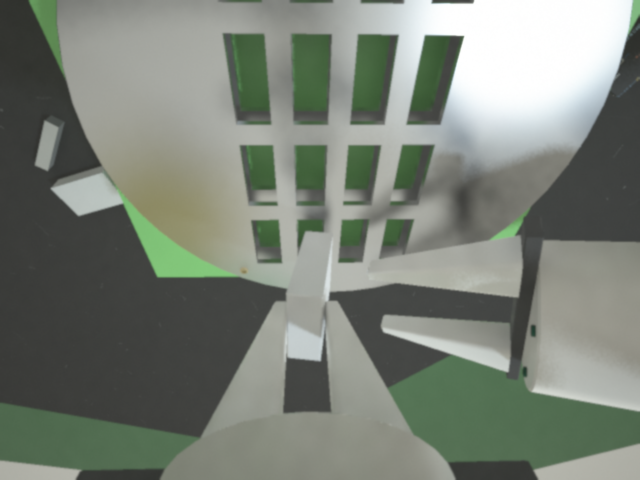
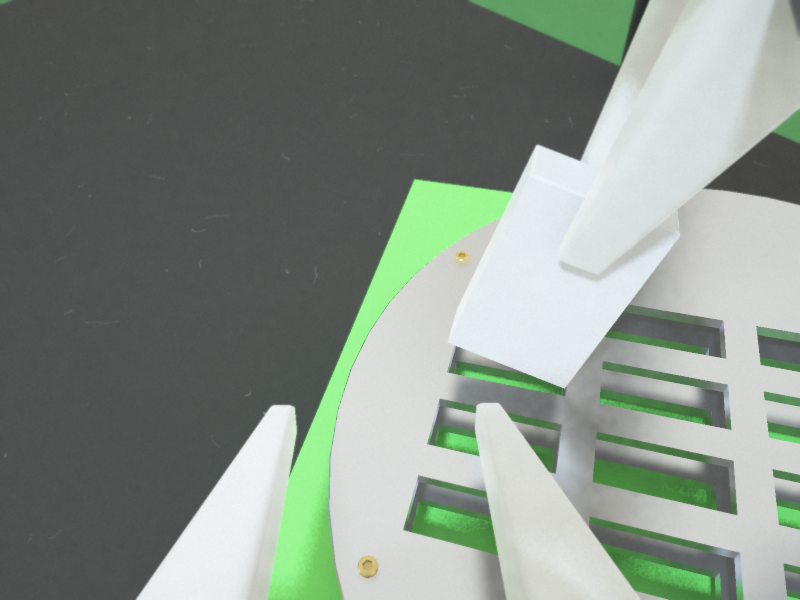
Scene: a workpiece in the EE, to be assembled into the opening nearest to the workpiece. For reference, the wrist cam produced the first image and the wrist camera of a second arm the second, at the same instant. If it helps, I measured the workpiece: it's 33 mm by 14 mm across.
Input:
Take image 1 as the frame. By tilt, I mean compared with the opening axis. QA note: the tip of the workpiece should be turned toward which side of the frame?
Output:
Left
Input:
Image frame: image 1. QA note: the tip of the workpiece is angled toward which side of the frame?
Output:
Right
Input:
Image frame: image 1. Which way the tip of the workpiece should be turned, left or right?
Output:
It should be turned to the left.
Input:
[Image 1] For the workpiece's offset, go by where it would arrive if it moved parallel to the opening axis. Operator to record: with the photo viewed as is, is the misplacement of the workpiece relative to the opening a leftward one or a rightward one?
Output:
Rightward
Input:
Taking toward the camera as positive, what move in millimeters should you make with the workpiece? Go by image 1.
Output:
1 mm
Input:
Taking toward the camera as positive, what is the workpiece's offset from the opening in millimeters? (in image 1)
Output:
-1 mm
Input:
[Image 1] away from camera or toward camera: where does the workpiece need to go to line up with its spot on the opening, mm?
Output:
toward camera, 1 mm
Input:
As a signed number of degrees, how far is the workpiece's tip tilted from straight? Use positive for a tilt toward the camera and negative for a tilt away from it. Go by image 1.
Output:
-17°
